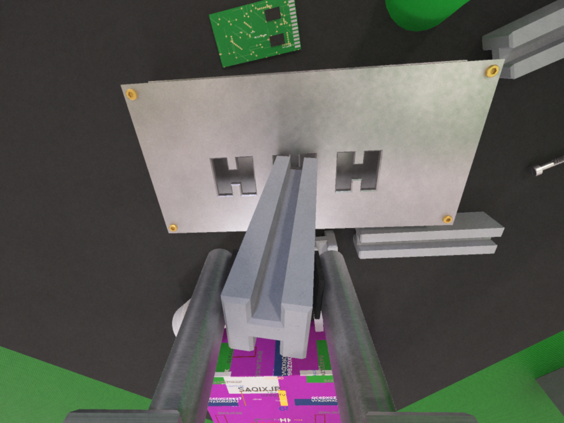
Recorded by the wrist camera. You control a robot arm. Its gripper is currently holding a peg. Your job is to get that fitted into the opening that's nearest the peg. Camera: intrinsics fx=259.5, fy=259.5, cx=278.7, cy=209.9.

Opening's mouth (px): (295, 175)
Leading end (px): (296, 174)
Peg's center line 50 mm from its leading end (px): (288, 216)
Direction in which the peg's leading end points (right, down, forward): [0.14, -0.53, 0.83]
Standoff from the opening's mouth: 4 mm
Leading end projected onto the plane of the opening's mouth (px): (296, 172)

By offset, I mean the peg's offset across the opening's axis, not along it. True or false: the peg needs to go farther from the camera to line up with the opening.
True

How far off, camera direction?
2 mm too close to the camera.

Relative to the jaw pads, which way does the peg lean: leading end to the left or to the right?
Right

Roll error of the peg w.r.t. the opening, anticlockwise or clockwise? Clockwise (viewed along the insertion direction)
Clockwise

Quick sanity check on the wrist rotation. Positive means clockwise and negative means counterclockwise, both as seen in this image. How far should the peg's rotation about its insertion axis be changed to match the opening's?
-4.6°

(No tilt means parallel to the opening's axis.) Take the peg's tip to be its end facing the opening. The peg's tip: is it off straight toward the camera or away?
Toward, by 2.6°.

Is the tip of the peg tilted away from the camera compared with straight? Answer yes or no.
no

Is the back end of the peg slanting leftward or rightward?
It slants leftward.
